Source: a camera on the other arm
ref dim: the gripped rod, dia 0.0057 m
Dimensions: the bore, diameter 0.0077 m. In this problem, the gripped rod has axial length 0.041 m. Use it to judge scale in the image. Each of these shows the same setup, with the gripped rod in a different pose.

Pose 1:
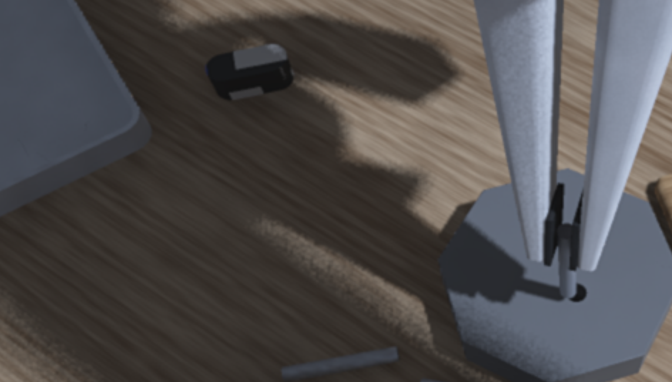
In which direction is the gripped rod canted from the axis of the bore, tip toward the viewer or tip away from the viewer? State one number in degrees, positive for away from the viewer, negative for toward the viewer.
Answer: 1.8
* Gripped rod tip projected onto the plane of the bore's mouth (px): [567, 297]

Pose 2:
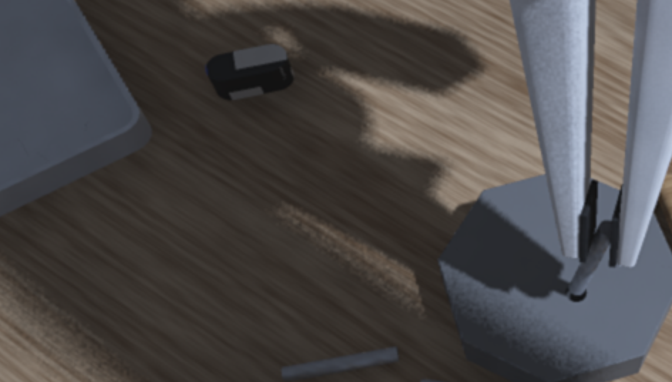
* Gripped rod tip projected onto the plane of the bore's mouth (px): [576, 292]

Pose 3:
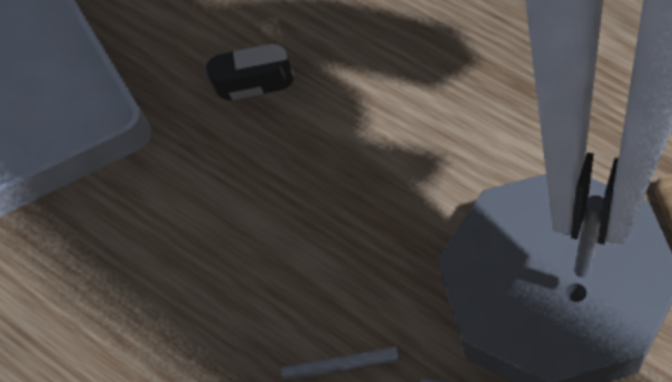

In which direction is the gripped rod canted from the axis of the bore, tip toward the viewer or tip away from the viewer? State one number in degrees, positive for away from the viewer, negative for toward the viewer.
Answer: 0.3
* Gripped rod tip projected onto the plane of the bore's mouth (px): [579, 291]

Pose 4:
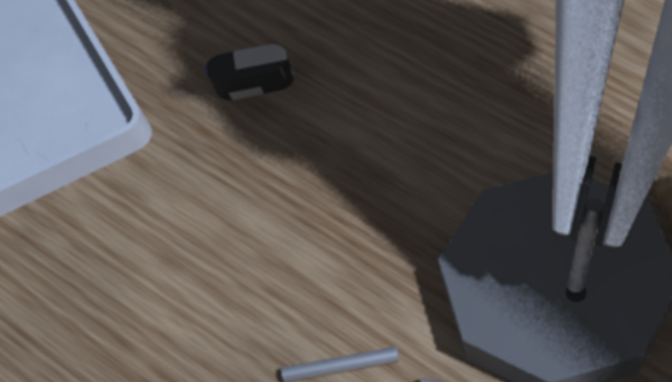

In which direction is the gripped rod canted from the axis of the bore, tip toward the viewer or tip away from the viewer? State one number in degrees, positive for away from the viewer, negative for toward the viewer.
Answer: -8.7
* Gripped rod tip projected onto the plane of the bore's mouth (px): [574, 300]

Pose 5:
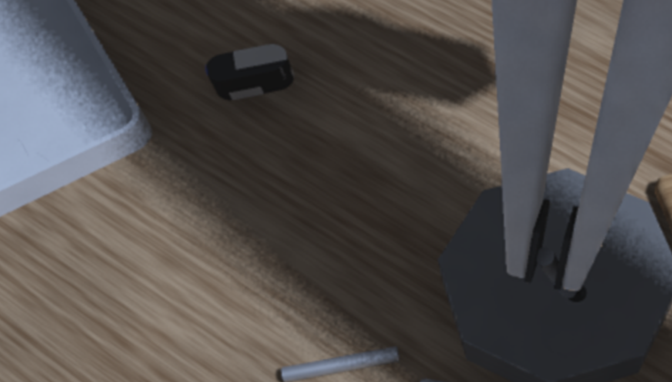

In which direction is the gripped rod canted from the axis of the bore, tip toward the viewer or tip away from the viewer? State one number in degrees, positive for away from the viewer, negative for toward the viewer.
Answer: 14.4
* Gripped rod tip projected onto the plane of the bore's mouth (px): [567, 300]

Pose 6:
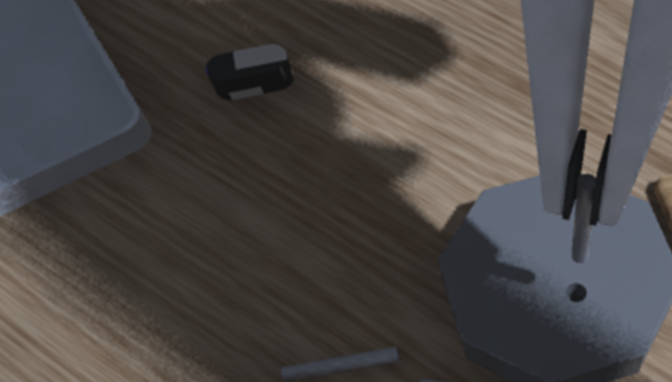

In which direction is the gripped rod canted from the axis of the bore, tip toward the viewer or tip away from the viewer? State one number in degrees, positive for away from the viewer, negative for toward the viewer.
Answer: 0.0
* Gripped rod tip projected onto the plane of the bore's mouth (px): [576, 292]

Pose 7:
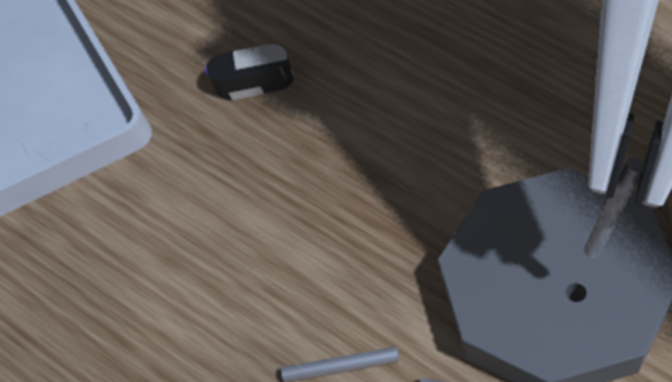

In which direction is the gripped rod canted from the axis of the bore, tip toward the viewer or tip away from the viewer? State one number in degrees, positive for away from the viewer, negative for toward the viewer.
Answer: -9.7
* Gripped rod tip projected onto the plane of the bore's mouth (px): [587, 287]

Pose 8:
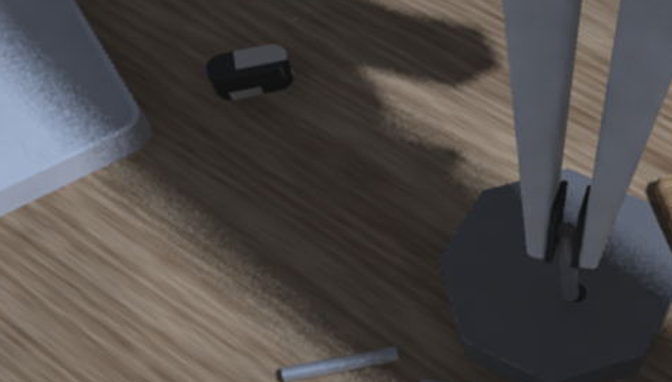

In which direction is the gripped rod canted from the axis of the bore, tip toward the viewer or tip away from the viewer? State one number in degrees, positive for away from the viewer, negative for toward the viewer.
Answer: -0.7
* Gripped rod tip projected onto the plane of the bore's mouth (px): [570, 300]
